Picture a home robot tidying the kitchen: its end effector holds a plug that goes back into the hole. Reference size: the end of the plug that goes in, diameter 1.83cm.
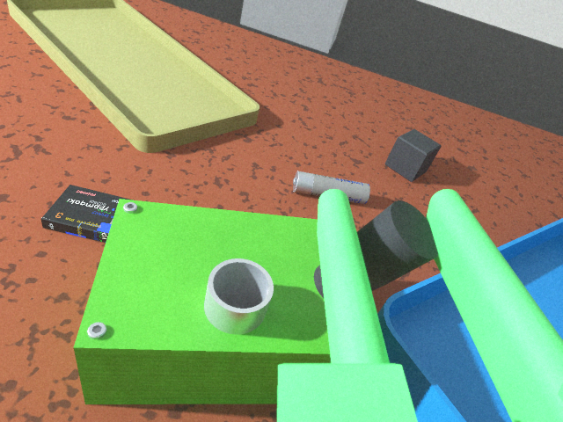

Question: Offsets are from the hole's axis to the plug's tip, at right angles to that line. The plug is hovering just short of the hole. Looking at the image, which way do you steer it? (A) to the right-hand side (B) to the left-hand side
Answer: B

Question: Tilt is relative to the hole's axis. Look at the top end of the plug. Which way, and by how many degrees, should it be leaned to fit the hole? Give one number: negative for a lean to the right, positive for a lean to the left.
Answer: +21.9°

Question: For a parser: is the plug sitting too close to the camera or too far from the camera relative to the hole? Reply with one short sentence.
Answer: It is too far from the camera.
